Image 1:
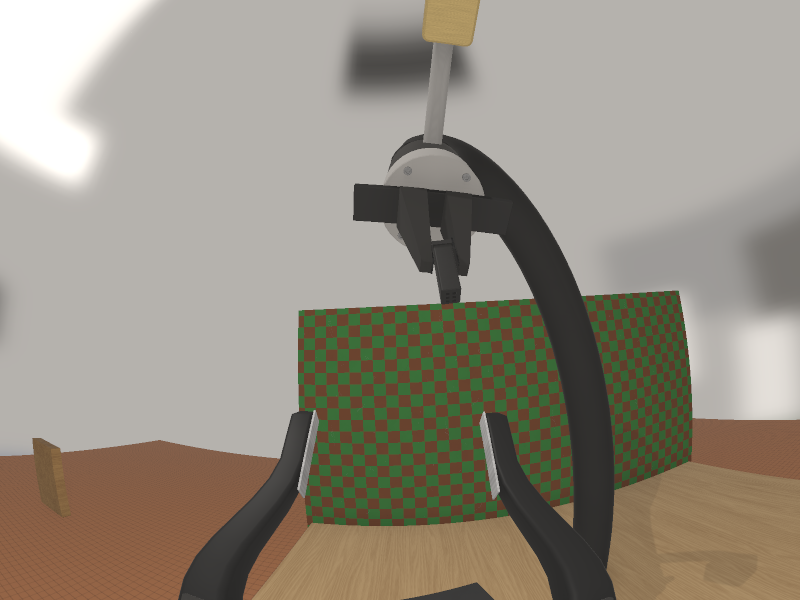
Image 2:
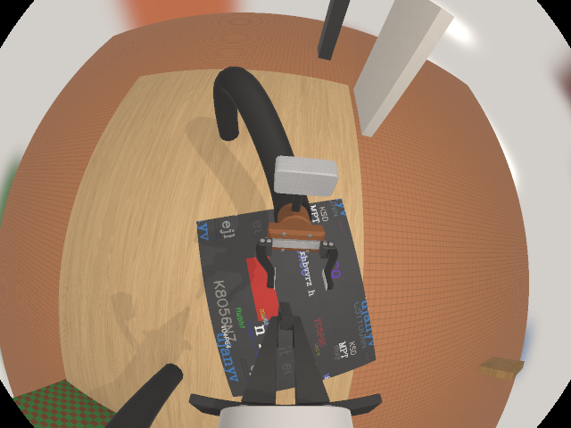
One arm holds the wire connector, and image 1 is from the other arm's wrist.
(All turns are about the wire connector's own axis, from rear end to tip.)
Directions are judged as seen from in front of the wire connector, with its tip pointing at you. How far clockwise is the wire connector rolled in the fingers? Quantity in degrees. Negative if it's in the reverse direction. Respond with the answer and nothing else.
-9.9
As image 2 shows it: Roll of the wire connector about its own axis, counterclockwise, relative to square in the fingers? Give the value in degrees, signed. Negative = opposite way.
-9.9
